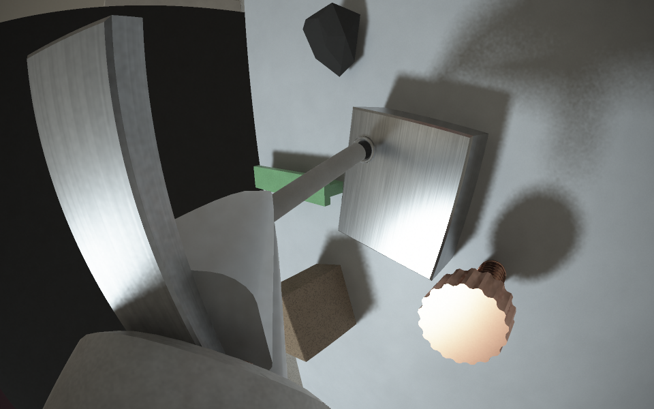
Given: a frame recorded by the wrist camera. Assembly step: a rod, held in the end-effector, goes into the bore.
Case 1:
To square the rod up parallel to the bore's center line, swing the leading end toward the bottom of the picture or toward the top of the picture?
down
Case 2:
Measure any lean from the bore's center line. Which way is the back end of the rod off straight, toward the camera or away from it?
Away from the camera, by 3.8°.
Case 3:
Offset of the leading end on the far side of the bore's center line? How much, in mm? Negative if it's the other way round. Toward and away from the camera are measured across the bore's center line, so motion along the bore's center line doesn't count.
-4.9
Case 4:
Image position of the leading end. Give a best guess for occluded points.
[358, 151]
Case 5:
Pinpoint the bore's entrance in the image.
[362, 149]
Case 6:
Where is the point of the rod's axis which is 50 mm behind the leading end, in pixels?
[289, 196]
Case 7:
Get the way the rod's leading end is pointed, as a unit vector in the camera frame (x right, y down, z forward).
[0.66, -0.50, 0.56]
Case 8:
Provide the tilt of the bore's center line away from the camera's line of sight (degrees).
37.5 degrees
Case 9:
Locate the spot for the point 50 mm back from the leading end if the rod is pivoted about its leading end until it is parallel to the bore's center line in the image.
[284, 165]
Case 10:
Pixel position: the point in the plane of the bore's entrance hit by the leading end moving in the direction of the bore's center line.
[369, 149]
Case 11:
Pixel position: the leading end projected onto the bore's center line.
[351, 151]
